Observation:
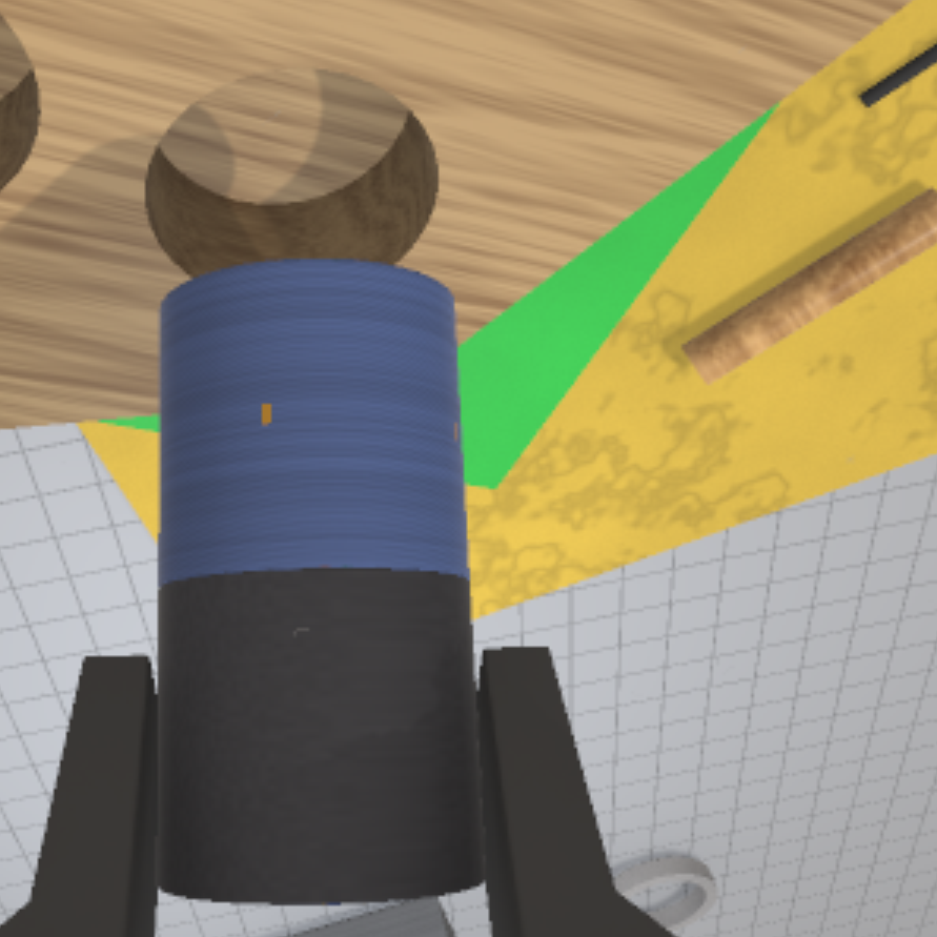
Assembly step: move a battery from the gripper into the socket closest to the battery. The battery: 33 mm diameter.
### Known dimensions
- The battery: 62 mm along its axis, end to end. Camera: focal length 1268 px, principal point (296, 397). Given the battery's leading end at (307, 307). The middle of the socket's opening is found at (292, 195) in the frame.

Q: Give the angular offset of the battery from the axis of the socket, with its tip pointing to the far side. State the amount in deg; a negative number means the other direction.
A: -28

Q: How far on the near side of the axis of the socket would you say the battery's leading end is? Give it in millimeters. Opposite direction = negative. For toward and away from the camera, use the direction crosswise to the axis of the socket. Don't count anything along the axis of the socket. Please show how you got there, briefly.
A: Tip at (307, 307), socket at (292, 195)
Gap along the axis ≈ 17.3 mm
Pushed straight in, it lands at (294, 209)
Its miss has a component of 14.0 px to the far side
Scale that way ≈ 6.5 px/mm
Offset = 14.0 / 6.5 = 2.2 mm
Final answer: -2.2

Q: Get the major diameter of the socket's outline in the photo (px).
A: 294

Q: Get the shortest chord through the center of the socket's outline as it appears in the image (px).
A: 233

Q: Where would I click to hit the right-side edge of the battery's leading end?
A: (453, 302)

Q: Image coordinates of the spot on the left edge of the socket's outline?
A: (147, 215)

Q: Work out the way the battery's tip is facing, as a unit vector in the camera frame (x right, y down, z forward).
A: [-0.02, -0.97, 0.25]

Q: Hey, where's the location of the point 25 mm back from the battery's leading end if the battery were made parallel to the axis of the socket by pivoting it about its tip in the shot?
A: (330, 480)

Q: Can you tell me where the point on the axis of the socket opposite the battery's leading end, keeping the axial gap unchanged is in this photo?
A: (305, 293)
